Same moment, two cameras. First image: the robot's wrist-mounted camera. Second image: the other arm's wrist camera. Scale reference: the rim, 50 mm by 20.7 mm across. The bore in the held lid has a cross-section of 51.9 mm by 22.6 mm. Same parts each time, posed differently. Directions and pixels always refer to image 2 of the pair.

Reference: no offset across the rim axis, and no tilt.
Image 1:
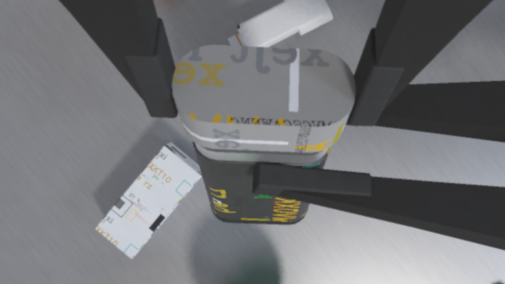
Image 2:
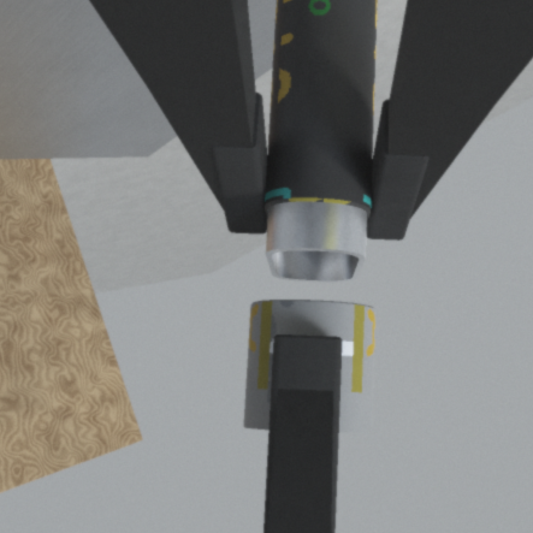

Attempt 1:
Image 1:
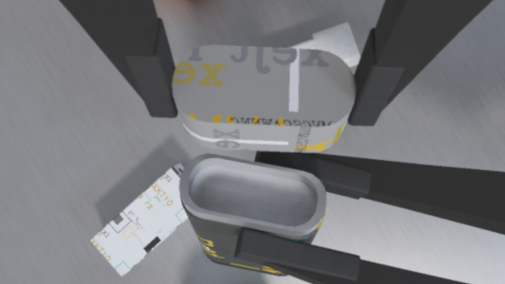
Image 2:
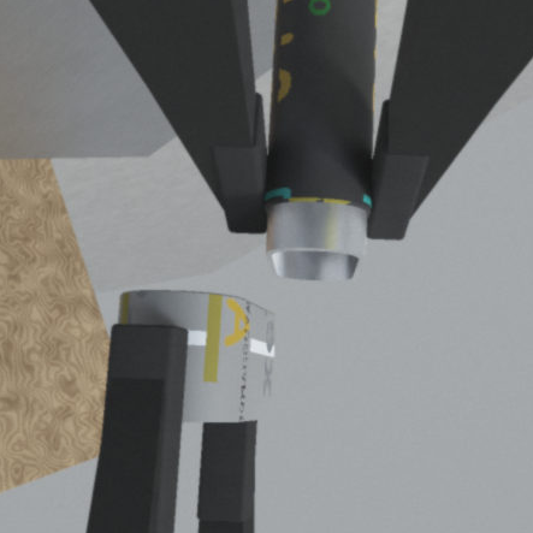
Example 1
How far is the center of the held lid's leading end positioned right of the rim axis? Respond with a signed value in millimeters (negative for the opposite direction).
-24.0
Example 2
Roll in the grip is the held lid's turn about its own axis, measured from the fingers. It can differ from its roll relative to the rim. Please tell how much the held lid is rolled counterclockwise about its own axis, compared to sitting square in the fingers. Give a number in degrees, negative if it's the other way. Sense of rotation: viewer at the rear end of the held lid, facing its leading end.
0.0

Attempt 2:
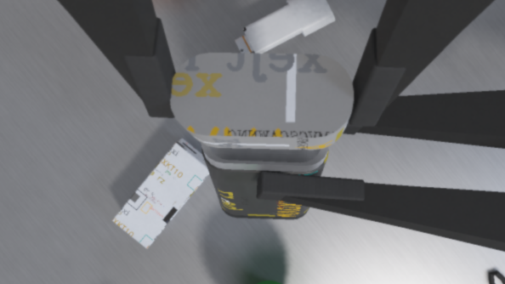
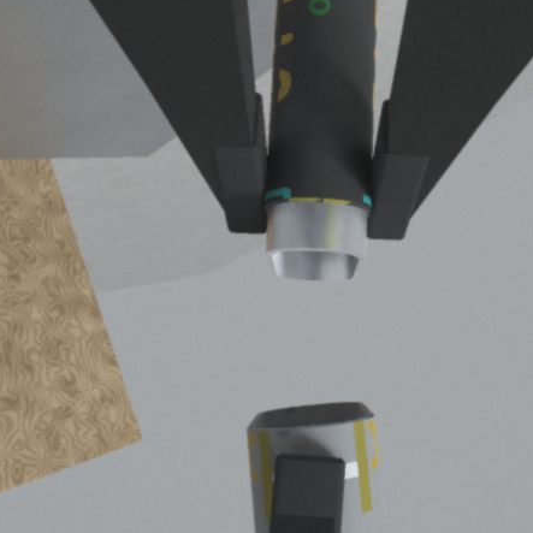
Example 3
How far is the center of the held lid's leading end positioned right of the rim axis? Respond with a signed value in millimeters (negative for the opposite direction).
0.4
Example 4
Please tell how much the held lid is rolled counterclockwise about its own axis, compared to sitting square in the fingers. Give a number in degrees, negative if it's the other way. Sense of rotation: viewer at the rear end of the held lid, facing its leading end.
0.4

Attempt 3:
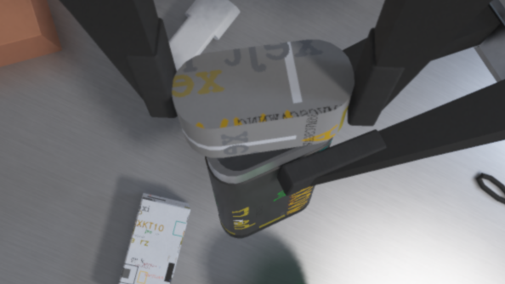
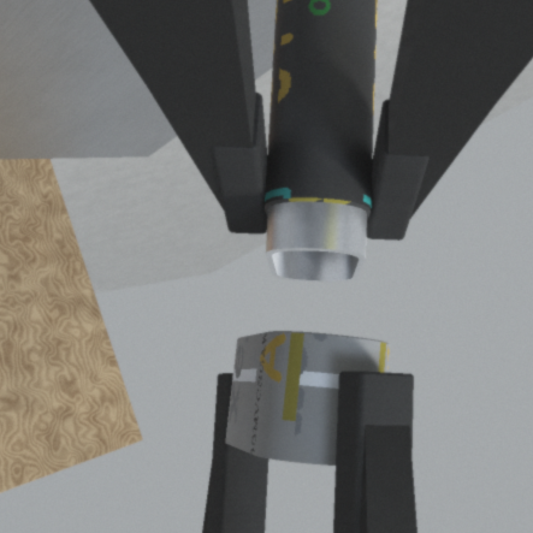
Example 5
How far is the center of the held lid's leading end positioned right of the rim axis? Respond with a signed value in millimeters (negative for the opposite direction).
-0.9
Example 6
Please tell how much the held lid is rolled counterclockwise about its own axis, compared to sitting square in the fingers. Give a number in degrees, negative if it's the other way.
10.9

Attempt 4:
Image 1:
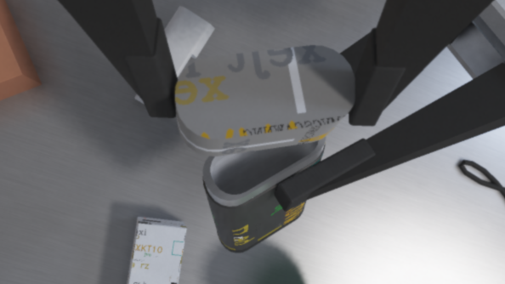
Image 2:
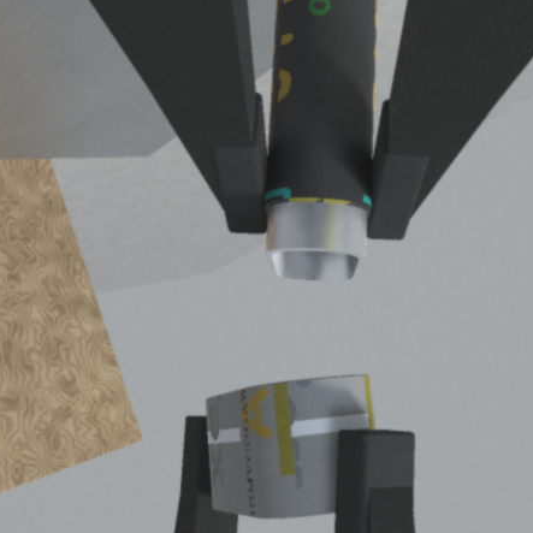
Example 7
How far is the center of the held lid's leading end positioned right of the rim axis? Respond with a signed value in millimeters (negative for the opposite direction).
-6.0
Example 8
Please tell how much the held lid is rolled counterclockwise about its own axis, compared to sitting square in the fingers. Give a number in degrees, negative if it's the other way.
12.1

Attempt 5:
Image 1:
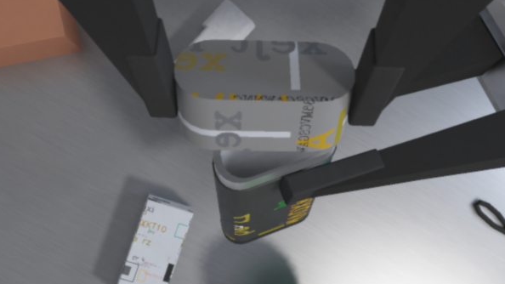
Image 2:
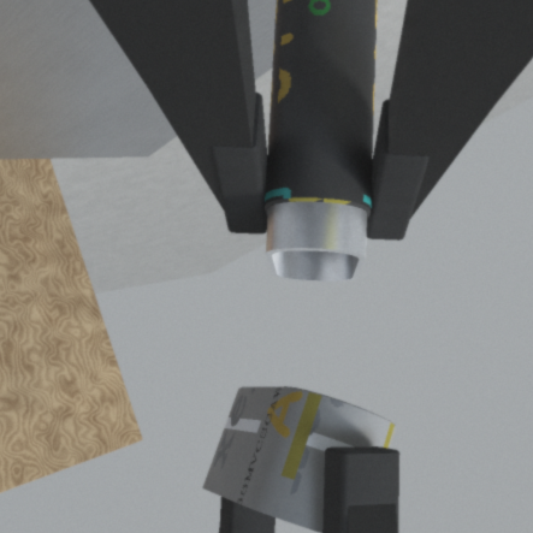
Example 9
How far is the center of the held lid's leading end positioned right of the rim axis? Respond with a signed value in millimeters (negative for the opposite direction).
0.6
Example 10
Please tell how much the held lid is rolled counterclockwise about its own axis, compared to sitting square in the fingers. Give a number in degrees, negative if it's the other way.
2.2
